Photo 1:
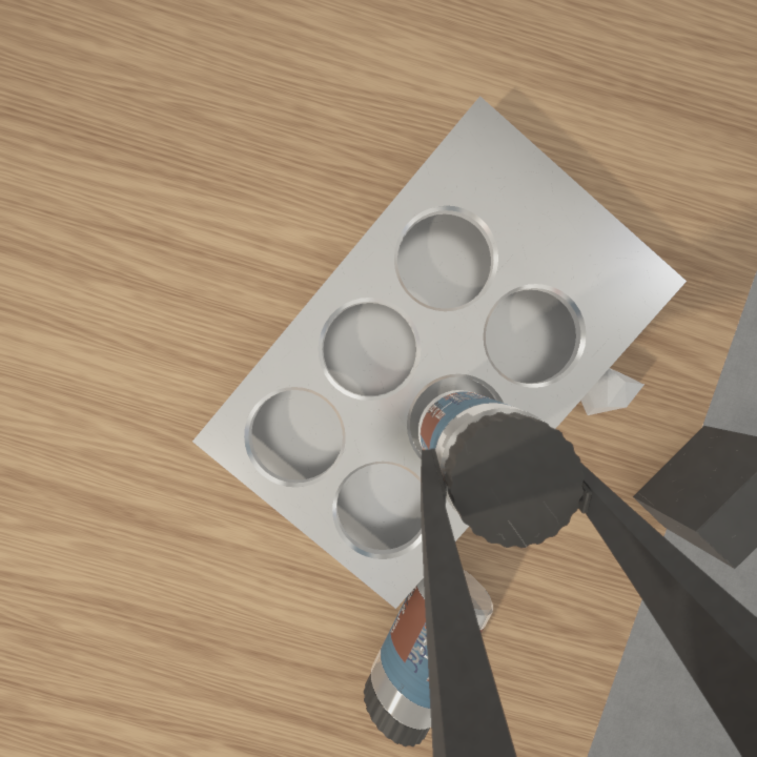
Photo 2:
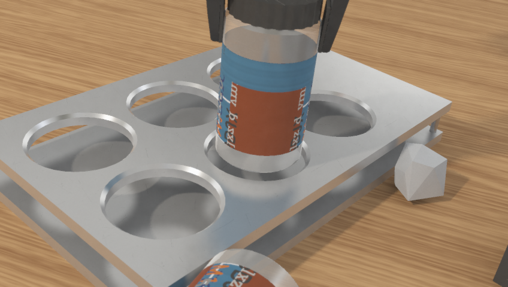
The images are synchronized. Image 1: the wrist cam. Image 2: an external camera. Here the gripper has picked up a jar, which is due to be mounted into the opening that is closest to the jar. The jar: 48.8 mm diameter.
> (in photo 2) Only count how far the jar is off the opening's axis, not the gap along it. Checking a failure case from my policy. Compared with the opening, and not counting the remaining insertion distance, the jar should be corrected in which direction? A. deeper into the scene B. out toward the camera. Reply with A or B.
A
